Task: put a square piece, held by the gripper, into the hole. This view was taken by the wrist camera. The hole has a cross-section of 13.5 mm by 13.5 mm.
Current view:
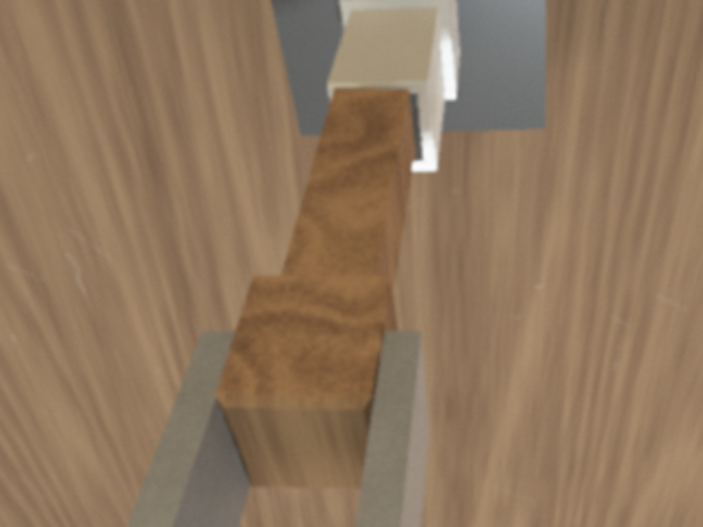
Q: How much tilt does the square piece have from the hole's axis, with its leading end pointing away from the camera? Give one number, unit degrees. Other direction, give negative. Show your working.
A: Leading end at (376, 120)
50 mm back along its center line: (334, 315)
If it were straight, that would be at (336, 299)
The difference has a component of 16.2 px farther from the camera
At about 5.36 px/mm, that's 16.2 / 5.36 = 3.0 mm
Its rear end leans asin(3.0 / 50) = 3° that way, so its leading end points closer to the camera
Answer: -3
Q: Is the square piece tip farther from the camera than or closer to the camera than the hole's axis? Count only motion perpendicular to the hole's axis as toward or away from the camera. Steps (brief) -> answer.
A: Leading end at (376, 120), hole at (383, 129)
Gap along the axis ≈ 2.8 mm
Pushed straight in, it lands at (377, 112)
Its miss has a component of 15.1 px closer to the camera
Scale that way ≈ 4.94 px/mm
Offset = 15.1 / 4.94 = 3.1 mm
Answer: Closer
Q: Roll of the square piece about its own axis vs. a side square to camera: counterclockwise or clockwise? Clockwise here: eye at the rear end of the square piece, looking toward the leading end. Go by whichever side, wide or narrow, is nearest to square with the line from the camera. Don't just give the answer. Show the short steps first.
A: Across its leading end, its midline runs from (343, 119) to (409, 120)
Square to the camera, that would run from (343, 111) to (408, 129)
So it's rolled about 17° counterclockwise
Answer: Counterclockwise
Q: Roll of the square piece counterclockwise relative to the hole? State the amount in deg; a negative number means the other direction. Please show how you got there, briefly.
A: Across its leading end, its midline runs from (343, 119) to (409, 120)
Matched to the hole, that would run from (343, 120) to (409, 119)
So it's rolled about 2° clockwise
Answer: -2
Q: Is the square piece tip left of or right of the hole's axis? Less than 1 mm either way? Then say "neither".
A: Left
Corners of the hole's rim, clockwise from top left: (340, 96), (416, 93), (424, 161), (353, 163)
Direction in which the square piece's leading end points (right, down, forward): [0.02, -0.76, 0.65]
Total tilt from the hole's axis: 3 degrees
